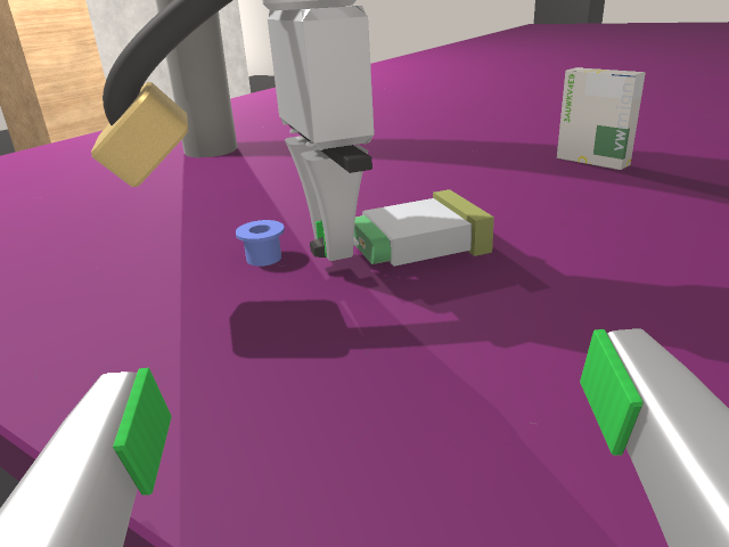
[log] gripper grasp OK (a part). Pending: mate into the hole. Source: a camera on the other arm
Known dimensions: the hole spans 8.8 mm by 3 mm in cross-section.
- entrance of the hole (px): (362, 242)
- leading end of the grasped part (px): (356, 241)
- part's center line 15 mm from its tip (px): (331, 245)
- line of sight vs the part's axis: 75°
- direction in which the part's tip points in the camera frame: [0.94, -0.19, 0.27]
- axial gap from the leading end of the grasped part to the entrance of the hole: 3 mm
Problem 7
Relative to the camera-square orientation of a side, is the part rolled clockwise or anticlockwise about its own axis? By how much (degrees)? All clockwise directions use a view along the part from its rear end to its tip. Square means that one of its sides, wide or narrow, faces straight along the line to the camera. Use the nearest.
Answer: Unclear from this view: probably between 35° clockwise and 1° anticlockwise. I'd look again from closer, or from another side.
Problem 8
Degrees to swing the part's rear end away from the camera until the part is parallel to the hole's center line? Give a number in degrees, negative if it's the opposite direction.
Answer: -1
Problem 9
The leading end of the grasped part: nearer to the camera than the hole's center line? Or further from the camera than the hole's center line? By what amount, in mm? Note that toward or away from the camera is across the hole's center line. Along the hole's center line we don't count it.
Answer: Can't tell exactly from this view: somewhere between 4 mm nearer and 6 mm further. I'd look again from closer, or from another side.
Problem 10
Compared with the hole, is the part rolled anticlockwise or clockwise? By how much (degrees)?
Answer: Can't tell exactly from this view: somewhere between 9° clockwise and 27° anticlockwise. A closer look or another angle would help.
